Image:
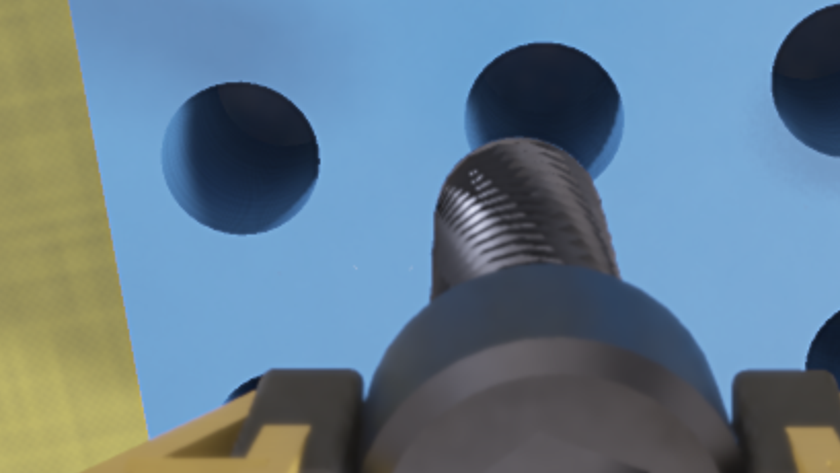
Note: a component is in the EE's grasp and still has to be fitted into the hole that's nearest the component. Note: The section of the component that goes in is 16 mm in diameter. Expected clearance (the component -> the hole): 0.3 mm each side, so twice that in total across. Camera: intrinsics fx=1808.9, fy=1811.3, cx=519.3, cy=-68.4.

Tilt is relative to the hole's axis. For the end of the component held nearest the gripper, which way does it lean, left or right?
right
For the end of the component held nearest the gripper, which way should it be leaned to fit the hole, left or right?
left
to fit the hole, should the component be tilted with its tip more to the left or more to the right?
right
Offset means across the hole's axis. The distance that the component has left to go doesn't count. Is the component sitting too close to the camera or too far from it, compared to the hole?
Too far
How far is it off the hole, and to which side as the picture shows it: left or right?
2.4 mm to the left
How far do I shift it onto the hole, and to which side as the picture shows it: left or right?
2.4 mm to the right
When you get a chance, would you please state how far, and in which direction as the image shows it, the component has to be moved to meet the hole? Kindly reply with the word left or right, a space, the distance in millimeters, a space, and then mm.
right 2.4 mm
